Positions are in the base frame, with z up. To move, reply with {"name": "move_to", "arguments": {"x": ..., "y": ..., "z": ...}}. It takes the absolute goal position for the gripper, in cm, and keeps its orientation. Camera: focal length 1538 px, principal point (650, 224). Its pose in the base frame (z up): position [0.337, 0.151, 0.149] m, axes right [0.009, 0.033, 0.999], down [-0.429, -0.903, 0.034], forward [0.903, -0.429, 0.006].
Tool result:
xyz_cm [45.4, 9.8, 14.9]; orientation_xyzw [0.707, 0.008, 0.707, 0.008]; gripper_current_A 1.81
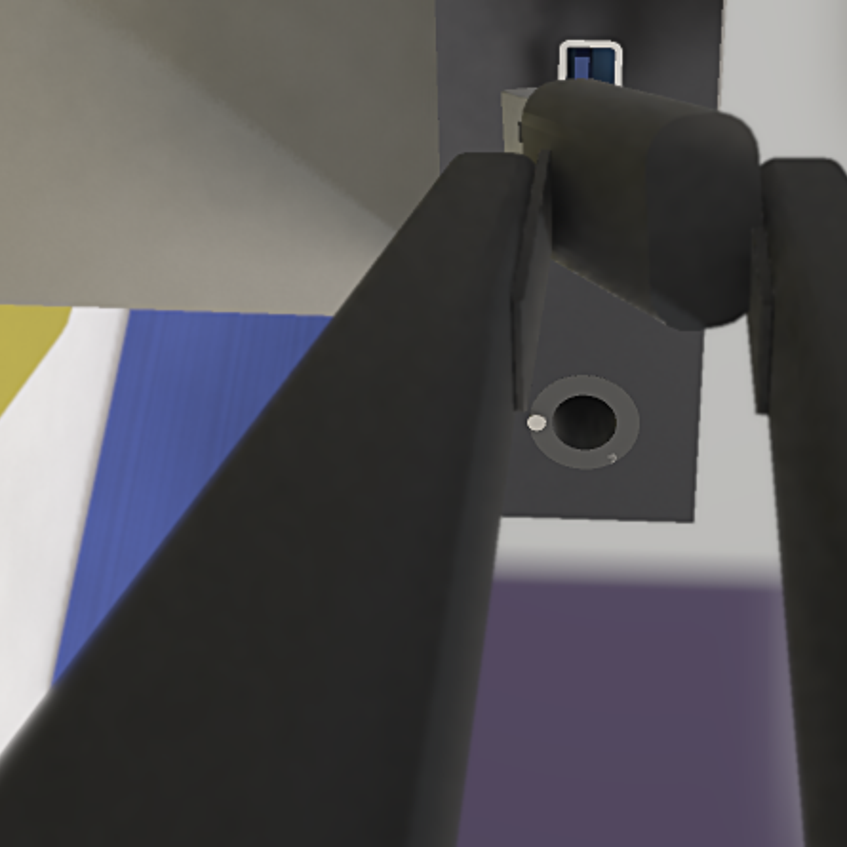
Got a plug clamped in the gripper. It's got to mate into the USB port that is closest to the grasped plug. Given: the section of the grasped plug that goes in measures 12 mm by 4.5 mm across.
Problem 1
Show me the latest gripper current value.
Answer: 1.81 A
